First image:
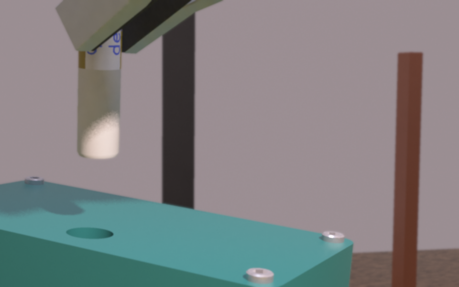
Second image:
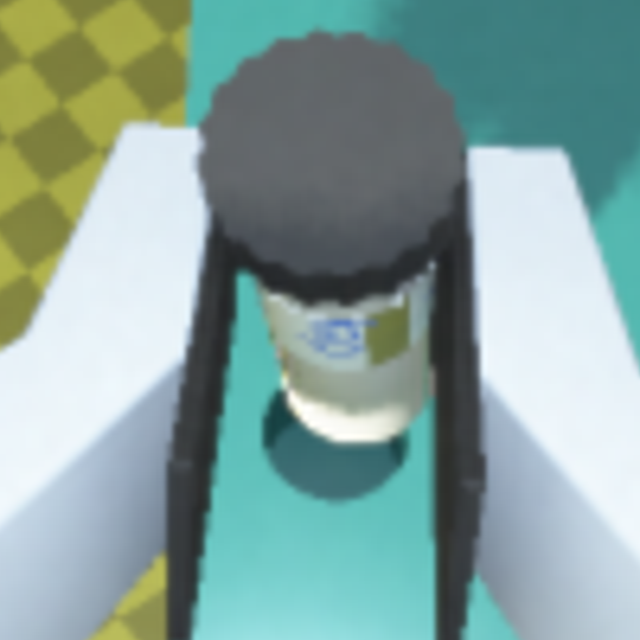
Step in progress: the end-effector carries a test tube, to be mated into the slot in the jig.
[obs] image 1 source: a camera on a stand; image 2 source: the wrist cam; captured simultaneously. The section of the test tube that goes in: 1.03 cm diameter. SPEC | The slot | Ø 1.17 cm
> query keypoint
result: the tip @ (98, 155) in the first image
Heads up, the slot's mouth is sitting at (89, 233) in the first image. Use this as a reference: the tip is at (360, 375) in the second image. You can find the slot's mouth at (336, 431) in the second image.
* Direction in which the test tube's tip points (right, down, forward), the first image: [-0.05, 0.98, 0.18]

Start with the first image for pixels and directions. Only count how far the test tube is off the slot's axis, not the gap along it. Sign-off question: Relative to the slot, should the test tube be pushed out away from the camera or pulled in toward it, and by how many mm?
In toward the camera, 1 mm

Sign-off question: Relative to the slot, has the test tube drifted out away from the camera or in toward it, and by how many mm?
Out away from the camera, 1 mm
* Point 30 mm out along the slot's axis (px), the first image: (97, 113)
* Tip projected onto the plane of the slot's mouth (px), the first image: (92, 232)

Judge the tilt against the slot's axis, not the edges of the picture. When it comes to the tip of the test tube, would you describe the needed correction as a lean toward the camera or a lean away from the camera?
Toward

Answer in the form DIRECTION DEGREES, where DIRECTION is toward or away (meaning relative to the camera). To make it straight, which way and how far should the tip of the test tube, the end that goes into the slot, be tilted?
toward 3
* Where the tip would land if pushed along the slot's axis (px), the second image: (351, 432)

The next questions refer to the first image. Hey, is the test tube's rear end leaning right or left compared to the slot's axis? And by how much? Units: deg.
3° left

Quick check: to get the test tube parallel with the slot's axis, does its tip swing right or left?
Left
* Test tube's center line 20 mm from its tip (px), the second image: (349, 294)
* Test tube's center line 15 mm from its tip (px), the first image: (99, 94)

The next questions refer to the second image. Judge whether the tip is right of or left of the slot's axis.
Right
